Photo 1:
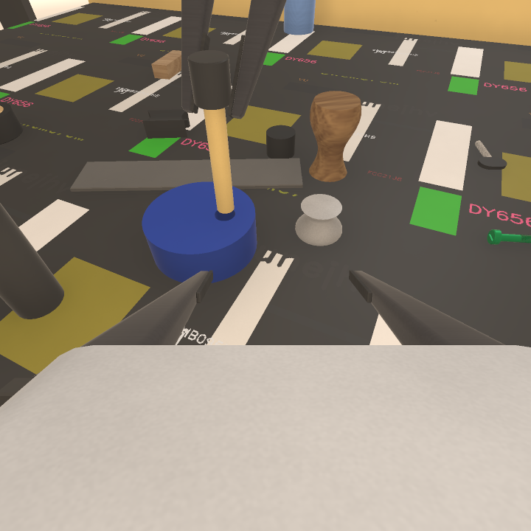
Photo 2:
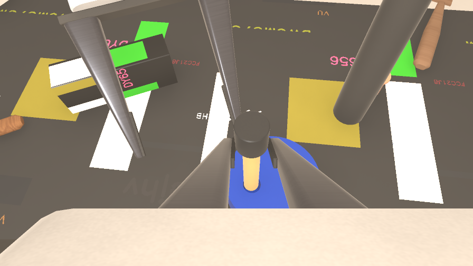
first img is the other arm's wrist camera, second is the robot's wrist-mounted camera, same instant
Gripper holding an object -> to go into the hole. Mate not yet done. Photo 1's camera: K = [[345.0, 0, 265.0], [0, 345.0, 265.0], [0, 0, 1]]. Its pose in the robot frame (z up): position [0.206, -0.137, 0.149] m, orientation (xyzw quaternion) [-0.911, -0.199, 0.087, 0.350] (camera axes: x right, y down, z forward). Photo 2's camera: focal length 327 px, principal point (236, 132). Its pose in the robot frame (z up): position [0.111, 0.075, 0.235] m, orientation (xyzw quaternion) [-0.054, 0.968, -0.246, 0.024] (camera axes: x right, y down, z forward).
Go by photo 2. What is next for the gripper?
Move the object 1 mm away from the camera. Then push it straight in.

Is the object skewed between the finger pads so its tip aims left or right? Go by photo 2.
Right
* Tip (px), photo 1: (225, 208)
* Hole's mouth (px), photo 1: (224, 214)
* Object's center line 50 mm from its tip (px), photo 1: (216, 125)
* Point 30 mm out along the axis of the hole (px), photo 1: (218, 169)
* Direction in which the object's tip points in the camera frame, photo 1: [0.01, 0.67, 0.74]
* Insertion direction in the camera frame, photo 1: [0.02, 0.67, 0.74]
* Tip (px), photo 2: (251, 183)
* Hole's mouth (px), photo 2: (251, 184)
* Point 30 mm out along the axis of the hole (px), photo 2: (252, 167)
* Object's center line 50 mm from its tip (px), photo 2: (251, 152)
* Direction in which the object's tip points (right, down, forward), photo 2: [0.04, 0.48, 0.88]
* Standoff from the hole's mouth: 4 mm
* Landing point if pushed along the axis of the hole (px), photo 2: (251, 185)
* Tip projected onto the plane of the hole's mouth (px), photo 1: (226, 213)
